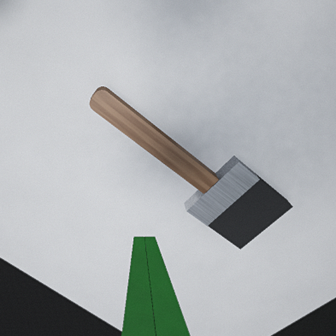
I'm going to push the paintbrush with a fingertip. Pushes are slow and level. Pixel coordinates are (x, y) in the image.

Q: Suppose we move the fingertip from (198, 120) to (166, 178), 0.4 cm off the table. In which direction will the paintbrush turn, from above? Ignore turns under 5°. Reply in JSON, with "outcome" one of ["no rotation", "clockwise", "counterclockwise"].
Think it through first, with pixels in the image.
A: In the image, it goes mostly down.
The center of mass is at (209, 183).
The push's line passes left of the center of mass.
Pushing down, left of the center of mass, turns it counterclockwise.
Answer: {"outcome": "counterclockwise"}
